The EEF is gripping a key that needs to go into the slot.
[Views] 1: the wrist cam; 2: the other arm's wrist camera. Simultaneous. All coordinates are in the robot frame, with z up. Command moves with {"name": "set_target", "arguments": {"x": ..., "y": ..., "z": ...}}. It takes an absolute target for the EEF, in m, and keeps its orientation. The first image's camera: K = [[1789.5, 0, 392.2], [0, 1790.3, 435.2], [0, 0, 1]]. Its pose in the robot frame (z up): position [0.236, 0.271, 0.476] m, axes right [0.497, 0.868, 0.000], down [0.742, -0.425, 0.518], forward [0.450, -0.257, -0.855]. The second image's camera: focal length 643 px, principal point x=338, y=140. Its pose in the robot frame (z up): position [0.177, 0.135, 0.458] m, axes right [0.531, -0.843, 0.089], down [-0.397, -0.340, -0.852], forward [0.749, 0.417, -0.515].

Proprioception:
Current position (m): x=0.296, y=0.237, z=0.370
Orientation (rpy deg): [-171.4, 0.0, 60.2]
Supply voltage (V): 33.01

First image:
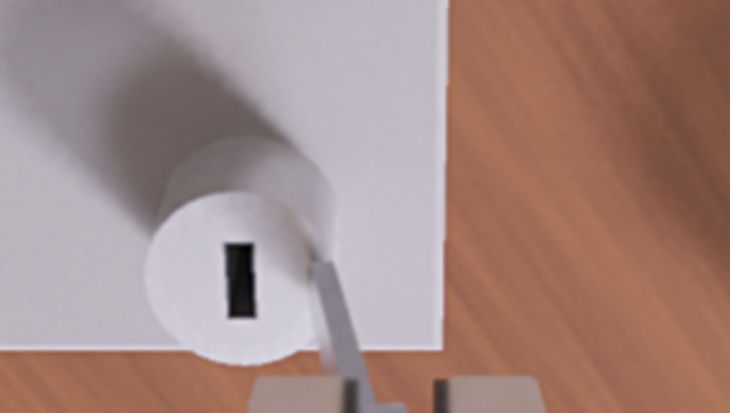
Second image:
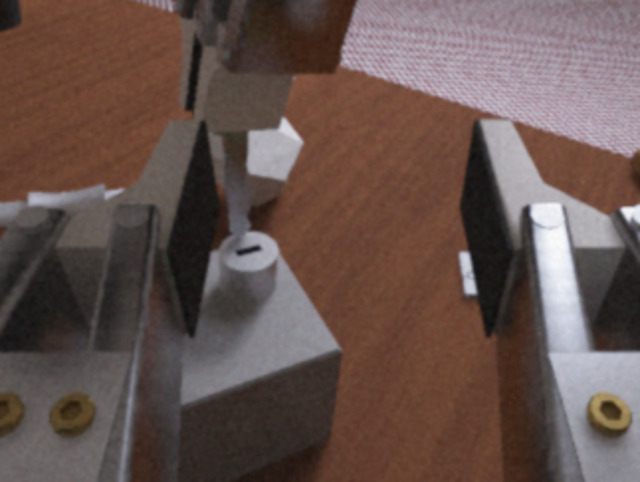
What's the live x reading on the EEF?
0.296
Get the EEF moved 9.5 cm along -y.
{"name": "set_target", "arguments": {"x": 0.296, "y": 0.142, "z": 0.370}}
